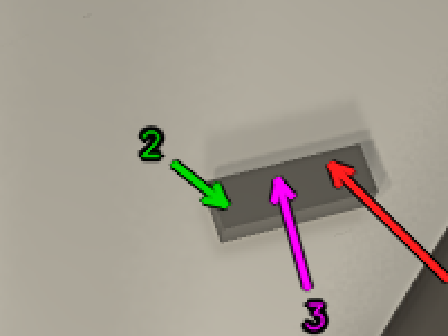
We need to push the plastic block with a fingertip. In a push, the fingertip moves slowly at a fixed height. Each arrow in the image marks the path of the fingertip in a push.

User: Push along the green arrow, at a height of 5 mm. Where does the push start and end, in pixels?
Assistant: From (174, 164) to (224, 204)

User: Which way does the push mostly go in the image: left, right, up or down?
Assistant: right

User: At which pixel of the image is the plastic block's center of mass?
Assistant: (290, 193)

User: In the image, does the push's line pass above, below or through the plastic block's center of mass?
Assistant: Below it

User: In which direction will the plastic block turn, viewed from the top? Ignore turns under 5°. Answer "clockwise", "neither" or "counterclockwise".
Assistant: counterclockwise
